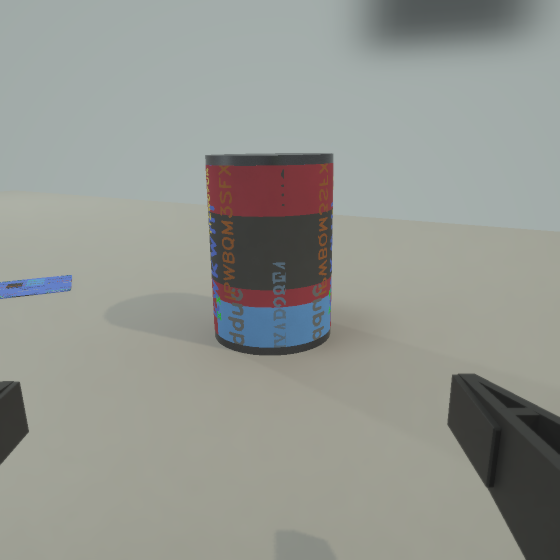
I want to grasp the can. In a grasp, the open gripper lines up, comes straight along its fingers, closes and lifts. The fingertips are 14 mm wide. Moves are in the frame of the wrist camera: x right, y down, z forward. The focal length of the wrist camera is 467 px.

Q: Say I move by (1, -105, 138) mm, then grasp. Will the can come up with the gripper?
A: No.
